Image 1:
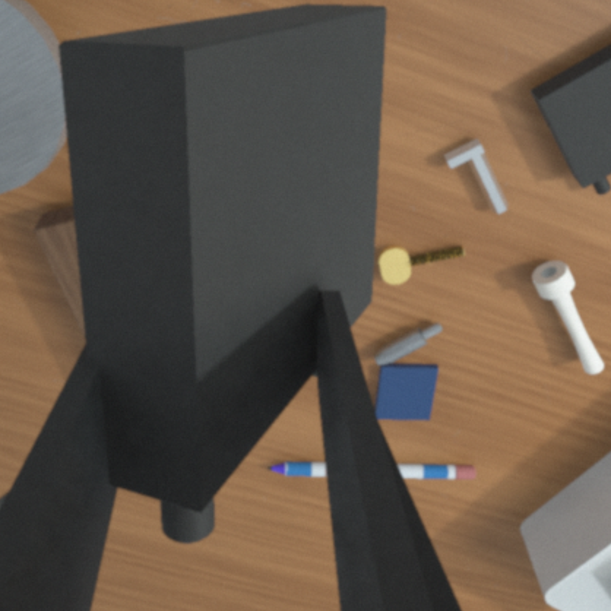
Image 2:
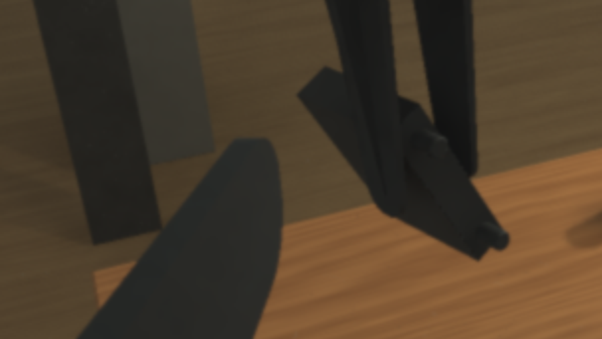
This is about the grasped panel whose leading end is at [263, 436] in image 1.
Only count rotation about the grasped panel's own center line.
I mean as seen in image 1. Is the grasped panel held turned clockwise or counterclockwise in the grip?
clockwise
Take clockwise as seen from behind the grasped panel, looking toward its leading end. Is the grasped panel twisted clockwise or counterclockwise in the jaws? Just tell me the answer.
clockwise
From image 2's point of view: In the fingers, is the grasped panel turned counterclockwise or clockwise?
counterclockwise
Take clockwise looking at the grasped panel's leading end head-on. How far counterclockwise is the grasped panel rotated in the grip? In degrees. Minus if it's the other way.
25
